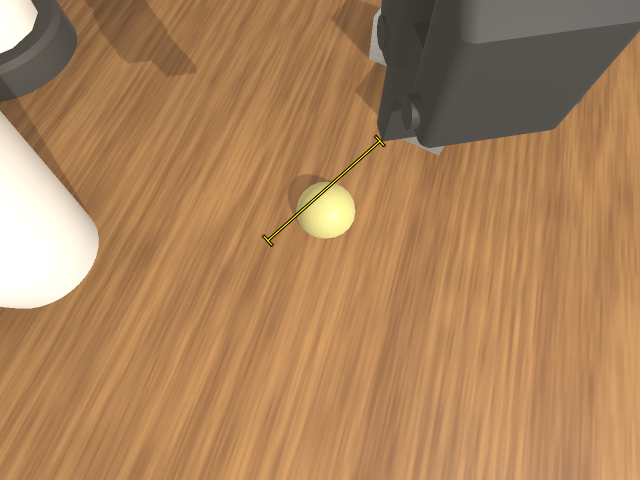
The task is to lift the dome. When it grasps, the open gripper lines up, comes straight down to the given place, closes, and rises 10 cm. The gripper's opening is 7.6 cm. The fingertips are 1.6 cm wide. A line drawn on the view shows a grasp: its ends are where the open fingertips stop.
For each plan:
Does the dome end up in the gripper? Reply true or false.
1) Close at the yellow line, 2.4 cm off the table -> false
